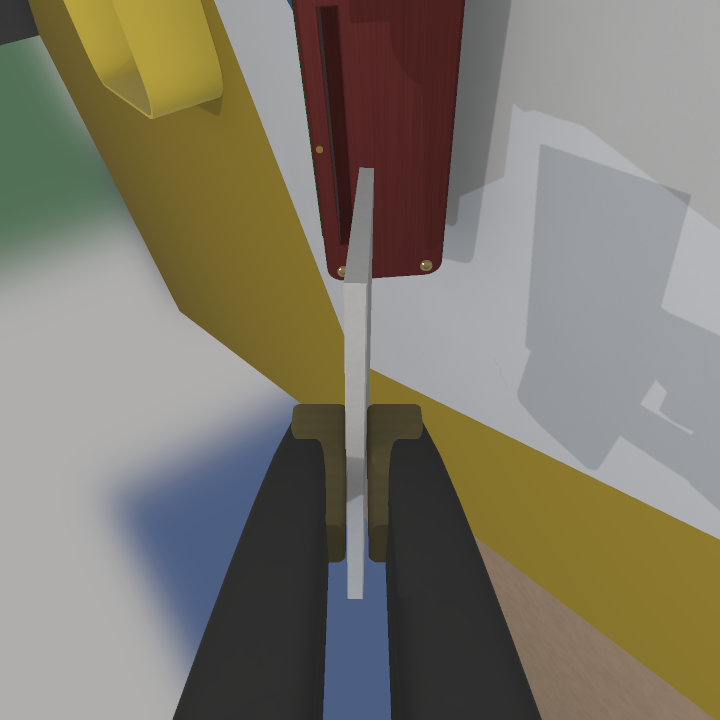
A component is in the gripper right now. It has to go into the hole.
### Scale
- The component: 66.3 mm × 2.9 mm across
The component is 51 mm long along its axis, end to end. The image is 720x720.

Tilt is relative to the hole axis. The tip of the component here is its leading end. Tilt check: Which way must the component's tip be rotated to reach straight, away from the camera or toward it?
The tip must be rotated 17° toward the camera.
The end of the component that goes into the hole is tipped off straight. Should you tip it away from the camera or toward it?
toward
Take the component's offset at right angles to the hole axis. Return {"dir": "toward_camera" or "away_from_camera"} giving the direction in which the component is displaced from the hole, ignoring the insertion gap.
{"dir": "away_from_camera"}
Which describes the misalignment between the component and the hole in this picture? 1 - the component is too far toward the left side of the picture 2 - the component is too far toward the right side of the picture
2
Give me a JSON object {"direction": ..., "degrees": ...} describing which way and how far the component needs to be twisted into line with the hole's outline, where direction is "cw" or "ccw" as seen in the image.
{"direction": "ccw", "degrees": 3}
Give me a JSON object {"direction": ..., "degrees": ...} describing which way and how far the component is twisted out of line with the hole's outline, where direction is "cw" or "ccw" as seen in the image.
{"direction": "cw", "degrees": 3}
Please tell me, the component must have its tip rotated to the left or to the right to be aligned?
To the left.
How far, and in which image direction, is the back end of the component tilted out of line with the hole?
4° to the left
